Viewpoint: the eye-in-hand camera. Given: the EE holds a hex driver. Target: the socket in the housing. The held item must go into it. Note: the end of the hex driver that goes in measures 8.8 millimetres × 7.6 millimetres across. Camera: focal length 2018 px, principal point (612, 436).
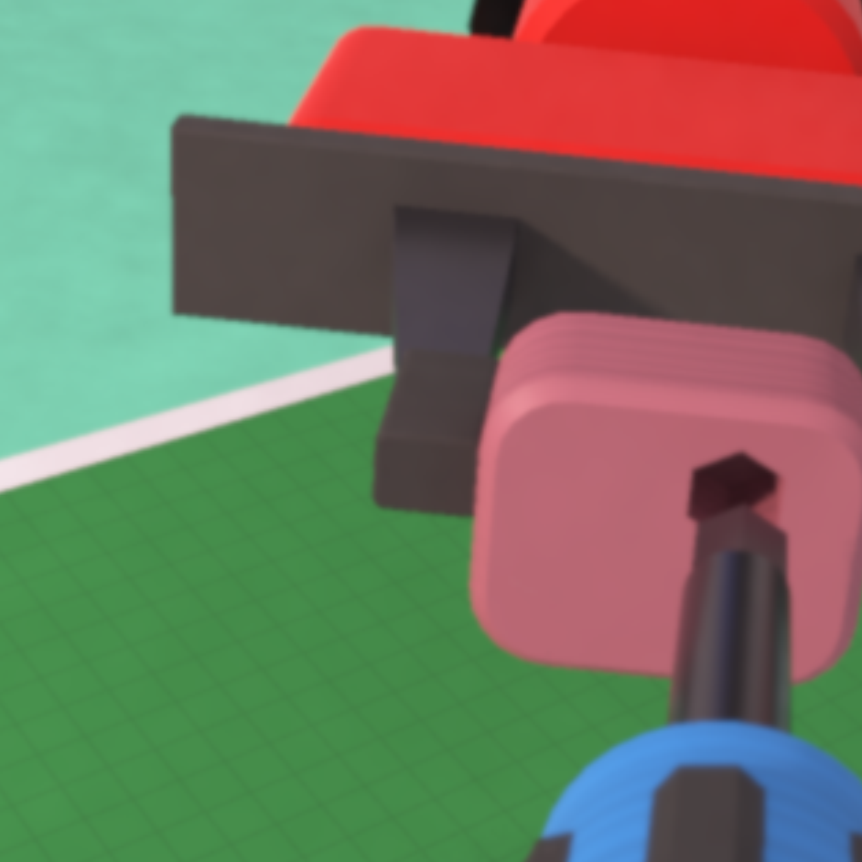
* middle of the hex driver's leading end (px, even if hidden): (739, 550)
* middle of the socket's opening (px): (735, 497)
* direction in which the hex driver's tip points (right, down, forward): [0.08, -0.35, 0.93]
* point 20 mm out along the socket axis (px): (737, 616)

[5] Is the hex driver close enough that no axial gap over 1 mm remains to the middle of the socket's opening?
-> no
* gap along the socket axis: 11.7 mm
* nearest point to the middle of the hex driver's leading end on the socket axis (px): (736, 564)
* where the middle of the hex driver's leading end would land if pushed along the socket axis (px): (738, 484)

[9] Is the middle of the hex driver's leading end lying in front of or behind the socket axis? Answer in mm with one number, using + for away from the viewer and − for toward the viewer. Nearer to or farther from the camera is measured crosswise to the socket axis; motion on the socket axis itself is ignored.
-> -1.4

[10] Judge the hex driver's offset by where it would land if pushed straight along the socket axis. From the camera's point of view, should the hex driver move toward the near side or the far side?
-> Toward the far side.

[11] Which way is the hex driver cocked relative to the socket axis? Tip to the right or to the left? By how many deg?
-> 2° right

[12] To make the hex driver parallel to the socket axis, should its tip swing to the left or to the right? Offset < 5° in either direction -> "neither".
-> neither

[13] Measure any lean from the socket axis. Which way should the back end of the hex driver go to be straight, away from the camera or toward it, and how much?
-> Away from the camera, 6 degrees.
